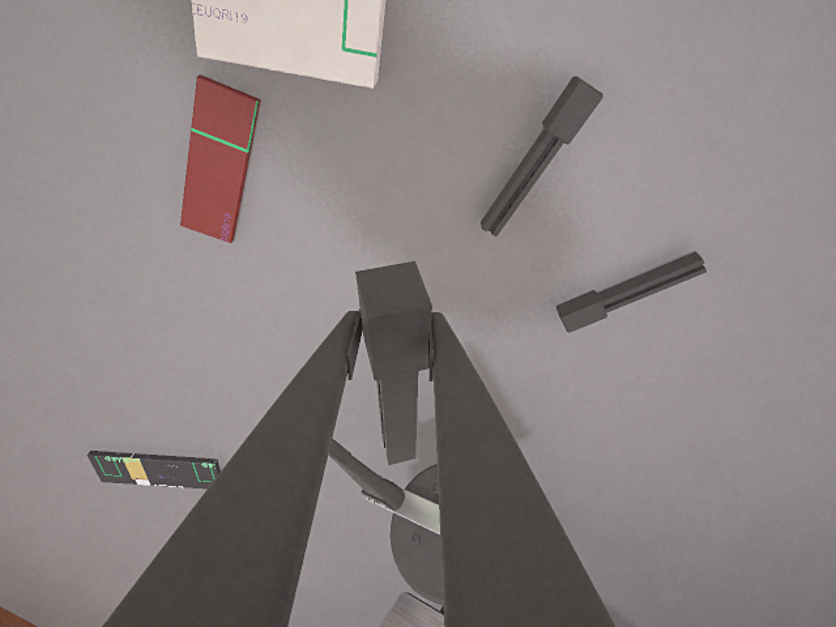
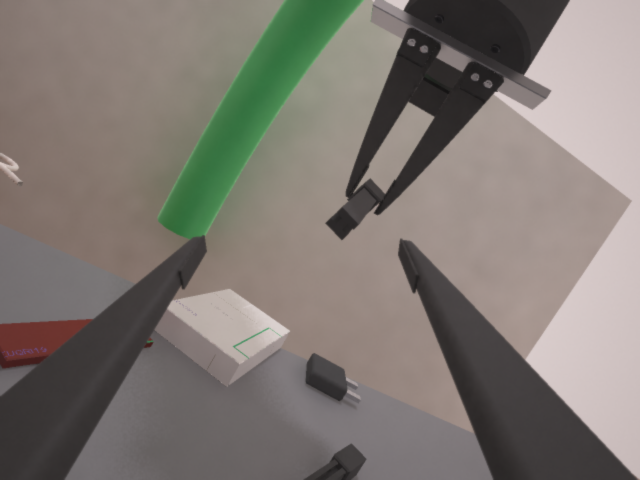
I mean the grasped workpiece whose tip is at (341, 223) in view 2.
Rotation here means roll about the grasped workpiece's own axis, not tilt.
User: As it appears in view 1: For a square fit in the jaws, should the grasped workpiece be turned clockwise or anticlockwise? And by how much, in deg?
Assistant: clockwise, 16°
